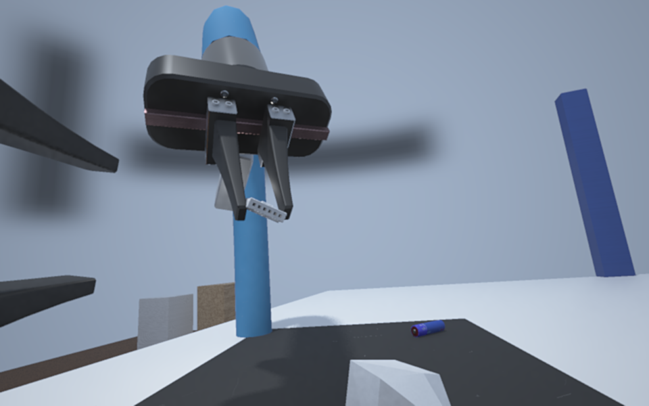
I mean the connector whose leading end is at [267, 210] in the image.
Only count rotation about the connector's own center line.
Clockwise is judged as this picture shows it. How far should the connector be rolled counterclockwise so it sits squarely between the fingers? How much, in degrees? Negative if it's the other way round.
24
